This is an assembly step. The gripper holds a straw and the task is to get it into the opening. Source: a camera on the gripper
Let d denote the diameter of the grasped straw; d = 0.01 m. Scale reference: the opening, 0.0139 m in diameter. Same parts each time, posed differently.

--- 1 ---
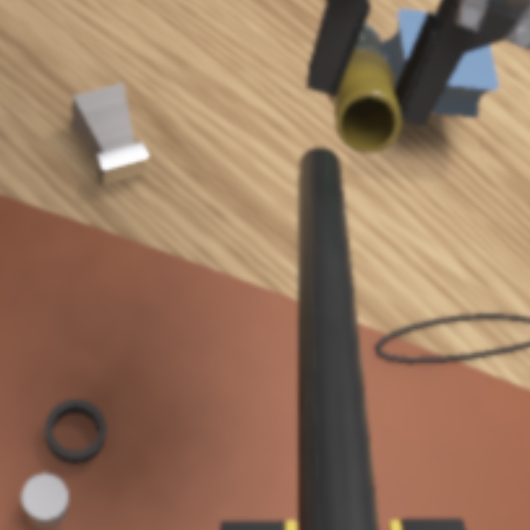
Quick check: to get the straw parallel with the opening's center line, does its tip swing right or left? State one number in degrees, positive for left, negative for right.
0
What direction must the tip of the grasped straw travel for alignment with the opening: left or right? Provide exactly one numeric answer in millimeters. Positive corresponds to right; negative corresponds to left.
+13.2
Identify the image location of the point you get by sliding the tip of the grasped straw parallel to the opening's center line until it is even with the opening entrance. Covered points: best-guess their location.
(318,137)
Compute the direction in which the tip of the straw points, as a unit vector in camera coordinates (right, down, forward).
[-0.02, -0.58, 0.81]

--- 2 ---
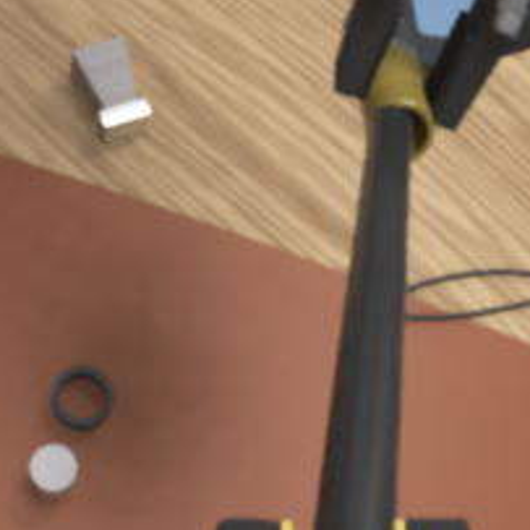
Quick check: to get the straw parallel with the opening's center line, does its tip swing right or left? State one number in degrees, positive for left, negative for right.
+6
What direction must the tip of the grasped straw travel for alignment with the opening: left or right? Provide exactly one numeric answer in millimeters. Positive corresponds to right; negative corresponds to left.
+1.9
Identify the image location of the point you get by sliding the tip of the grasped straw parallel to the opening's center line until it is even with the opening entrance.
(386,107)
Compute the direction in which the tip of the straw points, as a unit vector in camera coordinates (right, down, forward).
[0.09, -0.64, 0.76]

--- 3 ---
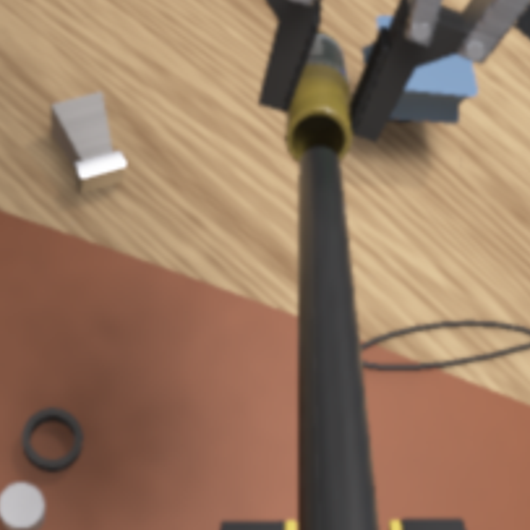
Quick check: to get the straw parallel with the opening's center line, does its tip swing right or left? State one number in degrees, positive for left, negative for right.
0
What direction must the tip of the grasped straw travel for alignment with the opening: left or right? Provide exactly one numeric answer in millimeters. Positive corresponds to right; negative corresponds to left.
0.0
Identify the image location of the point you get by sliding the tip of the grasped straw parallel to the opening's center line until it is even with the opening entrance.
(318,139)
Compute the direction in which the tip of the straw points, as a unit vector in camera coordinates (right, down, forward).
[-0.02, -0.58, 0.81]

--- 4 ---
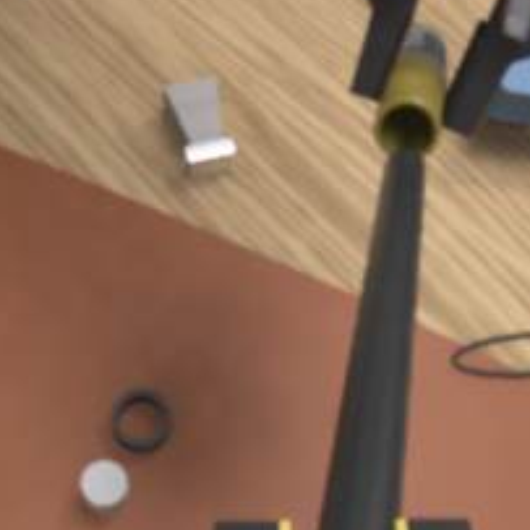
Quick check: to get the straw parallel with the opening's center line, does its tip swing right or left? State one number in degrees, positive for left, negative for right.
0
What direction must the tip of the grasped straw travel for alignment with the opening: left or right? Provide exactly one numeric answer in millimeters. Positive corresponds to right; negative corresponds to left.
-0.7
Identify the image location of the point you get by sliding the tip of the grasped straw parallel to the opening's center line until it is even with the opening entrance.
(407,146)
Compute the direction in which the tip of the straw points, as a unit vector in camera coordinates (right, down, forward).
[0.11, -0.58, 0.81]

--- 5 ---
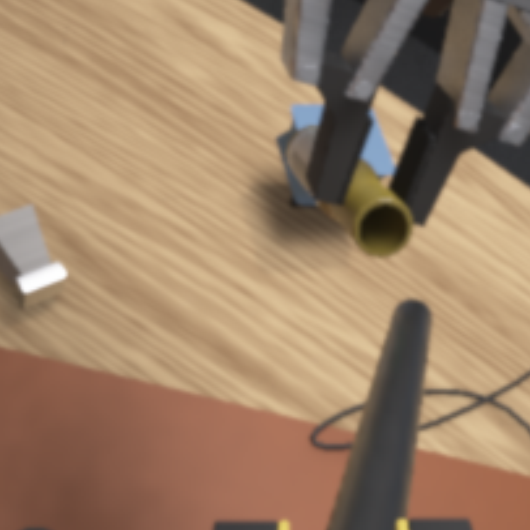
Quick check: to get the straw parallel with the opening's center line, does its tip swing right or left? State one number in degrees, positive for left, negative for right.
+19
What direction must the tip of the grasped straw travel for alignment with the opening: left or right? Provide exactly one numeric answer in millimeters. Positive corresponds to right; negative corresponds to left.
+0.7
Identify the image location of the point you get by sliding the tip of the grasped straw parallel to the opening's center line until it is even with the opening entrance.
(379,276)
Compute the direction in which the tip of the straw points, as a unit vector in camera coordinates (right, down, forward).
[0.13, -0.35, 0.93]

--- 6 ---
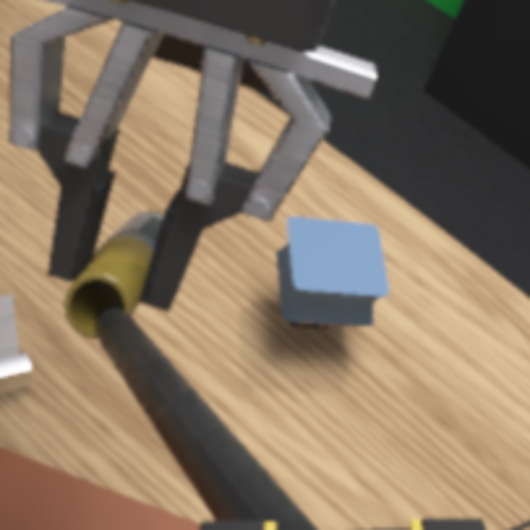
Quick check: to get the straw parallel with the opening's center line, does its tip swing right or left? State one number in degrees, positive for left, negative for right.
-19
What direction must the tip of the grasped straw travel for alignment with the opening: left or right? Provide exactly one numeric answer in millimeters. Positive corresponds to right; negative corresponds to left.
-4.8
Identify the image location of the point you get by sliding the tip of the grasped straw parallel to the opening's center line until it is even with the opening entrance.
(117,324)
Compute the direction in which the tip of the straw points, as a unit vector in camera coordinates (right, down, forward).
[-0.34, -0.33, 0.88]

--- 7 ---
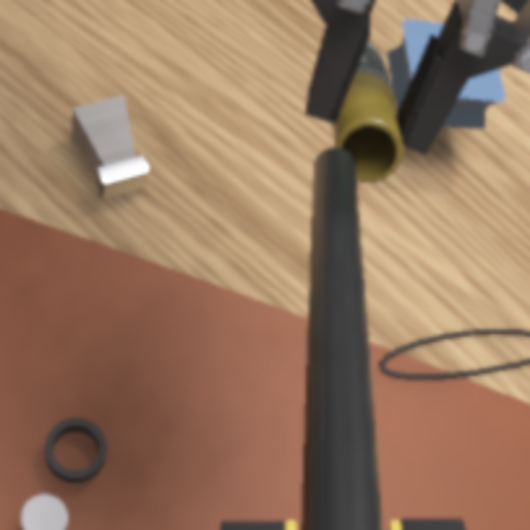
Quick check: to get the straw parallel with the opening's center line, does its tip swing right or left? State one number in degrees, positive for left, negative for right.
+1
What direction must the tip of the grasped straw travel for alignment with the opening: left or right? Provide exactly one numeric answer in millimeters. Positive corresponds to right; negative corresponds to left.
+8.7
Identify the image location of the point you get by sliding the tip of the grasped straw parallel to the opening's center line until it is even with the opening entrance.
(333,151)
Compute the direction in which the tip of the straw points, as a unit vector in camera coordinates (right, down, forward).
[0.00, -0.58, 0.81]

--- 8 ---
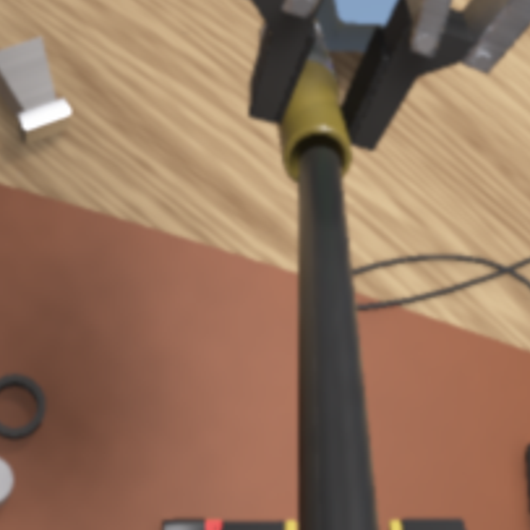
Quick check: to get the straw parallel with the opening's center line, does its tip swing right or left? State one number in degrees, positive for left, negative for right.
+3
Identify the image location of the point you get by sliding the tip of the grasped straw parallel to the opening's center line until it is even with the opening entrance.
(317,157)
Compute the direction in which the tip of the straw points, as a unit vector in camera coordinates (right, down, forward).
[-0.02, -0.58, 0.81]
